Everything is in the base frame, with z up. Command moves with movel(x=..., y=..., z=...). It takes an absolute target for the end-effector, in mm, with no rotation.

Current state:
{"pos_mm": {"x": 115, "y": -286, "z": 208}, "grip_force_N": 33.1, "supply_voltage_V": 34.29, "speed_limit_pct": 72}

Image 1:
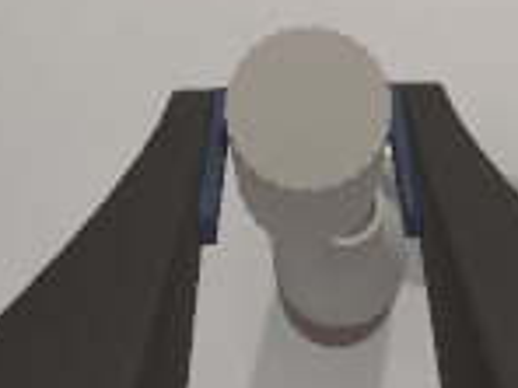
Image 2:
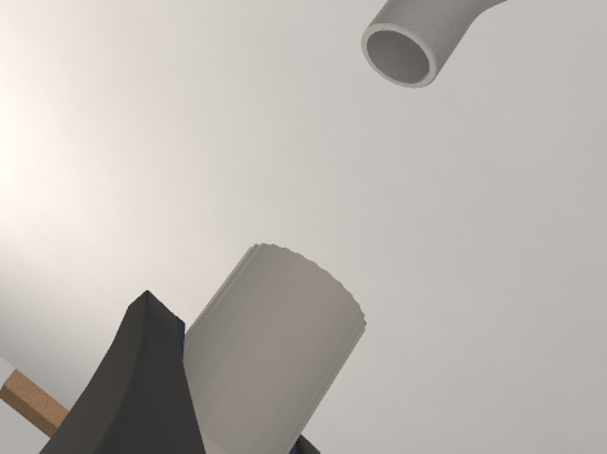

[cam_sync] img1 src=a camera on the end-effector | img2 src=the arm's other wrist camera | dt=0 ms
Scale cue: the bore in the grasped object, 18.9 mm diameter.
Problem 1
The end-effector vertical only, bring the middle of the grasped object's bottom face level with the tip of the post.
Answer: movel(x=115, y=-286, z=152)

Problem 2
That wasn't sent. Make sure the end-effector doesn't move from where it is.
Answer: movel(x=115, y=-286, z=208)
